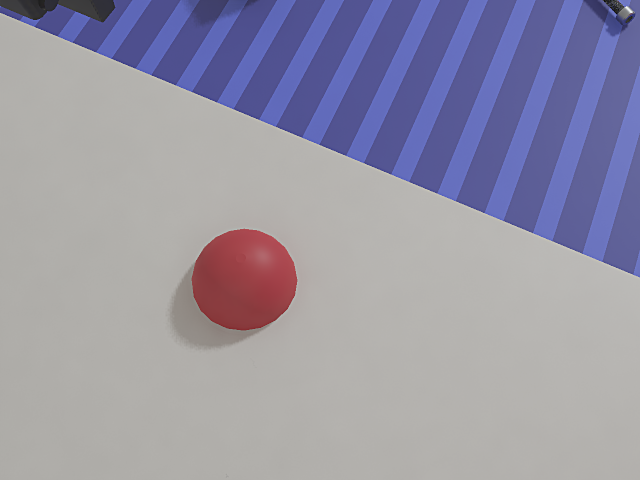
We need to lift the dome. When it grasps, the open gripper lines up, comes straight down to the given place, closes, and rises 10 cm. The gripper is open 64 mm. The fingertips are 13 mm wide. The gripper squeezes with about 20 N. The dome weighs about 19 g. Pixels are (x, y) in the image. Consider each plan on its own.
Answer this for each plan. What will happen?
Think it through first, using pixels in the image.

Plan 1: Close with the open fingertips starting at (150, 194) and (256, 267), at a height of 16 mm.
Way in: a finger hits the dome at (251, 265).
Answer: A finger hits the dome on the way in.

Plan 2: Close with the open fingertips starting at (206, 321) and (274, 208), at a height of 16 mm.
Way in: clear.
The fingers overlap it by 9 mm from their tips.
They meet a corner or a slope.
That's too steep for friction to hold.
Answer: It slips out of the fingers as they lift.
